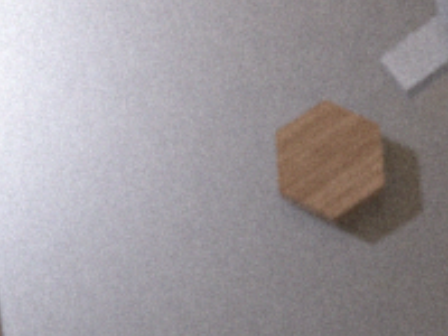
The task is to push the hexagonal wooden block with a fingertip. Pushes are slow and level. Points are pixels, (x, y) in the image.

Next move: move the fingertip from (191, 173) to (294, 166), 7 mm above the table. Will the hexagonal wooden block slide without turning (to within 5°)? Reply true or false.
true
